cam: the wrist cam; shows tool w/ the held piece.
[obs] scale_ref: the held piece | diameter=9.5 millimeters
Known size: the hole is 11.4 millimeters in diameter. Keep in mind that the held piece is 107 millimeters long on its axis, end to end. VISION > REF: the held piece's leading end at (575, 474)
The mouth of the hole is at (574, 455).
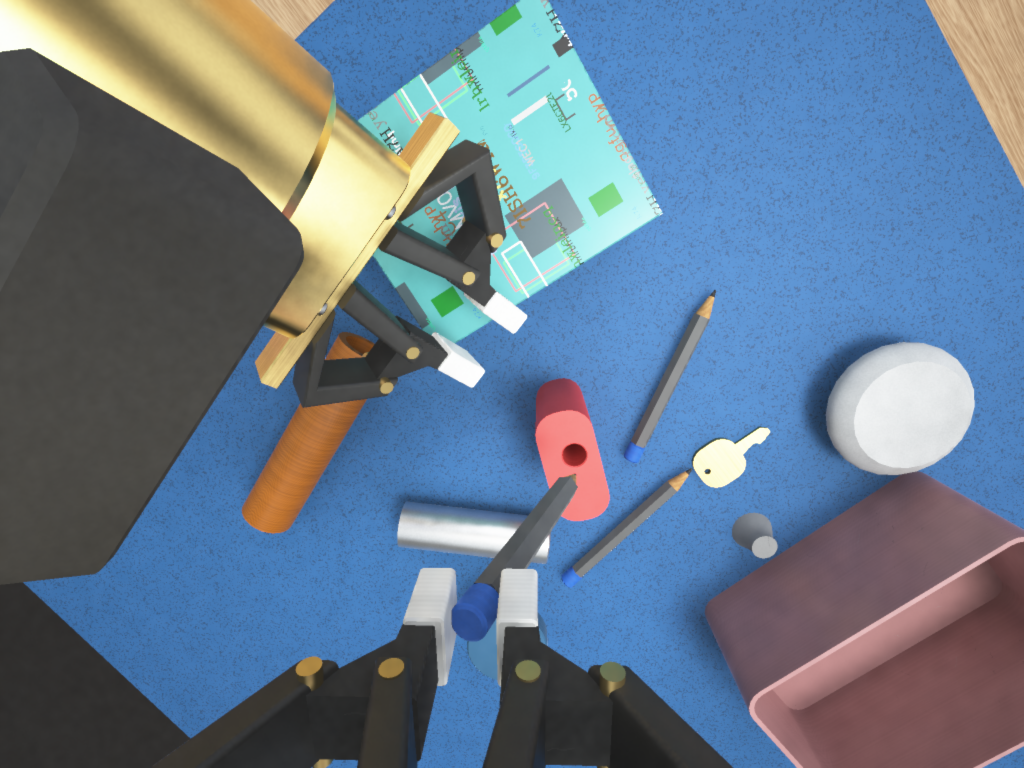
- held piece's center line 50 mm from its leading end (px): (540, 522)
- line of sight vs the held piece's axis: 23°
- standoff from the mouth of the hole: 29 mm
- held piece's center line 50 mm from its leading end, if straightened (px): (585, 538)
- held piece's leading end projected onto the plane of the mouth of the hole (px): (571, 449)

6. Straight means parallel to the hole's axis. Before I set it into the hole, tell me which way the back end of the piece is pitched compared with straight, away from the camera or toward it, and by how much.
Toward the camera by 8°

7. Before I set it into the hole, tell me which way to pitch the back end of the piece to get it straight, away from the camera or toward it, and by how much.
Away from the camera by 8°

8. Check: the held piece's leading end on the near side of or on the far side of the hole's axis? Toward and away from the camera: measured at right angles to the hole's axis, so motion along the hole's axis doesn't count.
near side

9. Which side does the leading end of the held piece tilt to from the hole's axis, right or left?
right
